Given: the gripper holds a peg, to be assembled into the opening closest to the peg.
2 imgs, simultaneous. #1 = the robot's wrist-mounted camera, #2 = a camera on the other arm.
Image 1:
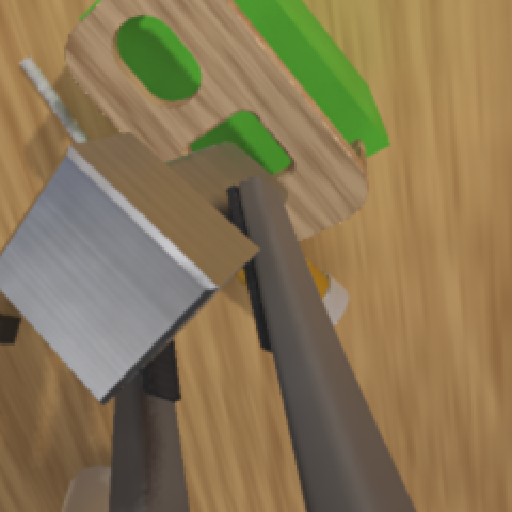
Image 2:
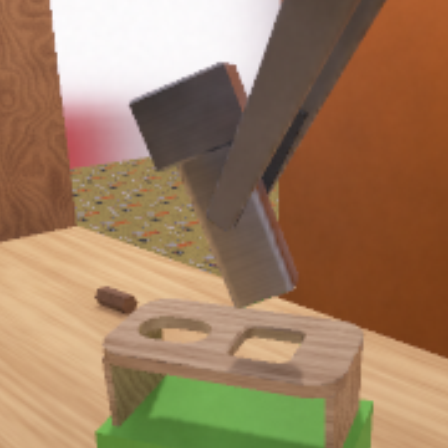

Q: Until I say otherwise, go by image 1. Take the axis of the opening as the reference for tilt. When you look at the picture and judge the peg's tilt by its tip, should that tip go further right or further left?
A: The tip should go further left.
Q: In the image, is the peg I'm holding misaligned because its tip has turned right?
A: Yes
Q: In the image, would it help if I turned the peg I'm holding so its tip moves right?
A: No
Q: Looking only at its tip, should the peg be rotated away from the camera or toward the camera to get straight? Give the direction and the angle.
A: Toward the camera, 16°
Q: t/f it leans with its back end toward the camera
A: true
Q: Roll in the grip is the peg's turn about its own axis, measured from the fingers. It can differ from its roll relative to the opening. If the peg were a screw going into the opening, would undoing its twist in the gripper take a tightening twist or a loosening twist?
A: It would take a tightening twist of 18 degrees.
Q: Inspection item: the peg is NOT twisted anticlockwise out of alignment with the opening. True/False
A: False
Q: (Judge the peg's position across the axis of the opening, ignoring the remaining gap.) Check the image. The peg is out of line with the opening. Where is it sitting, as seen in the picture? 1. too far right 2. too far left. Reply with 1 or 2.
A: 1
